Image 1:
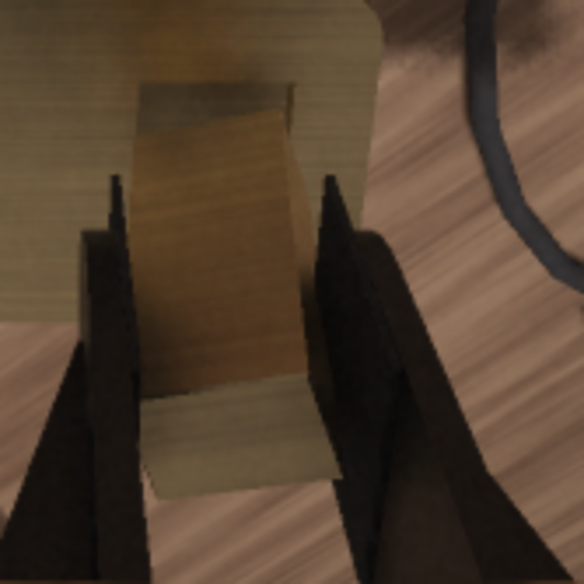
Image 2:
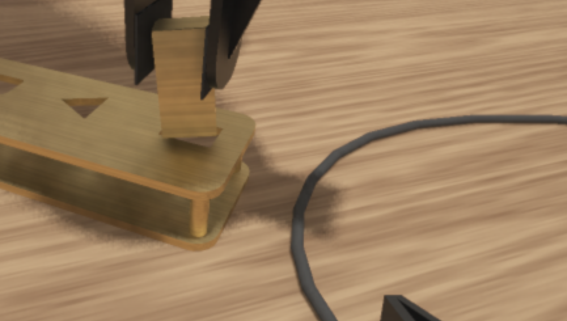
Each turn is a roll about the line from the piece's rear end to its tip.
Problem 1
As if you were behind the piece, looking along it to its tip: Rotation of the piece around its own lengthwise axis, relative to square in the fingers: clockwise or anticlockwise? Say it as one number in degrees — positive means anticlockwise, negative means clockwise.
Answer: 19
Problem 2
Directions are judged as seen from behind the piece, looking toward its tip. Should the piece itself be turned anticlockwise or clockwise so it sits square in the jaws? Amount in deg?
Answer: clockwise, 19 deg
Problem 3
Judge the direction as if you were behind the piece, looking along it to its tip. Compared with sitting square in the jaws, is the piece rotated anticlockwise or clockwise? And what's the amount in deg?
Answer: anticlockwise, 19 deg
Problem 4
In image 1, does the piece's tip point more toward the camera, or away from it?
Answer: away
